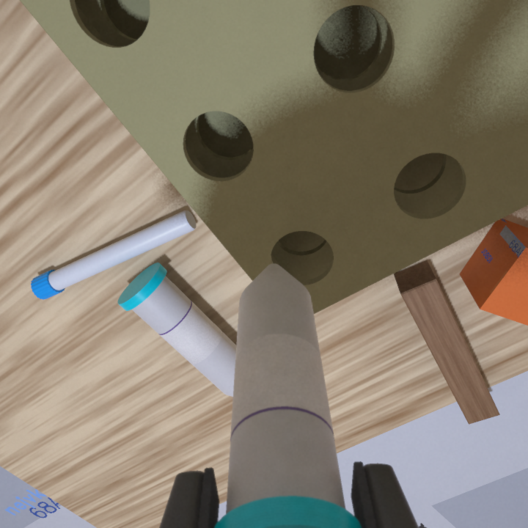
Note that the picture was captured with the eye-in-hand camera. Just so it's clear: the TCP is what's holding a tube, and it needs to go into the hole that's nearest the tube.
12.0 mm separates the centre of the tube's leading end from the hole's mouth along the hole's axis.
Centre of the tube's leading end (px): (273, 270)
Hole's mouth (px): (301, 259)
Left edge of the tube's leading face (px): (265, 270)
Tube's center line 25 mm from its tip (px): (275, 311)
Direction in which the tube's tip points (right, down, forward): [-0.01, -0.53, 0.85]
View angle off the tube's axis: 32.5°
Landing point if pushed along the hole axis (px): (275, 254)
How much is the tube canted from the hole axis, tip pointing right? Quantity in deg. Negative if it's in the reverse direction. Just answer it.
-4.1
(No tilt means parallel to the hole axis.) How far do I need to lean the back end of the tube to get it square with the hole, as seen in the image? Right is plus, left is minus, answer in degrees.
-4.1°
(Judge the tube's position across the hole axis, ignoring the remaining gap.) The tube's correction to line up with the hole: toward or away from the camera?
Away
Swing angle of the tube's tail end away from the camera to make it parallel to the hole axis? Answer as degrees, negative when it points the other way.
-1.1
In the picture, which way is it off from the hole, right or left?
left
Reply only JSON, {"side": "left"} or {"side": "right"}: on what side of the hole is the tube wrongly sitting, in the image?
{"side": "left"}
